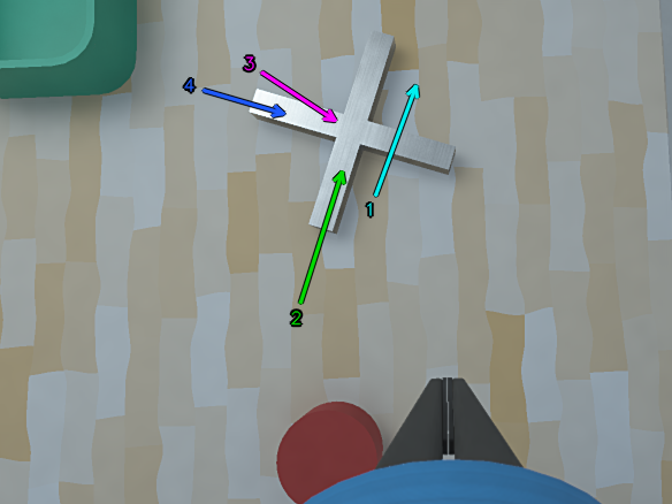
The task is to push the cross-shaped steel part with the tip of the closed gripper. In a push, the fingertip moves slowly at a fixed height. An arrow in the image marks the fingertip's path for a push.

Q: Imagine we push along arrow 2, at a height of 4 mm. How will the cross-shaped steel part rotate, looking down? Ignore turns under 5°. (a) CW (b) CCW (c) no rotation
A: c
